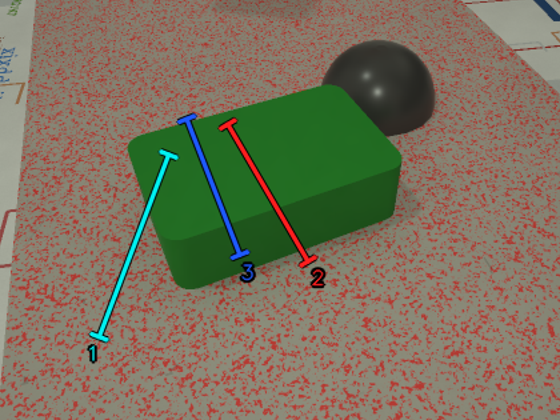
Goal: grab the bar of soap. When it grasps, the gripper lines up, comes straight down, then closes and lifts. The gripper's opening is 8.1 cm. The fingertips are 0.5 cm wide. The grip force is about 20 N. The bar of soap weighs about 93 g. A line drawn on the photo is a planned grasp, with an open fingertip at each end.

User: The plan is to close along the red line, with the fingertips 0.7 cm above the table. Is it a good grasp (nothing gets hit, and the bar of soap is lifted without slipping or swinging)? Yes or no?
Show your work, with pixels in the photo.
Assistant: Open fingertips: (227, 124) and (308, 261)
Way in: clear.
The fingers overlap it by 1.8 cm from their tips.
Width at the pads: 5.4 cm
Once gripped, the pads press on it head-on.
Weight: about 93 g
Center of mass: (265, 177), 0.1 cm horizontally from the middle of where it's gripped
The pads can hold that.
Answer: Yes
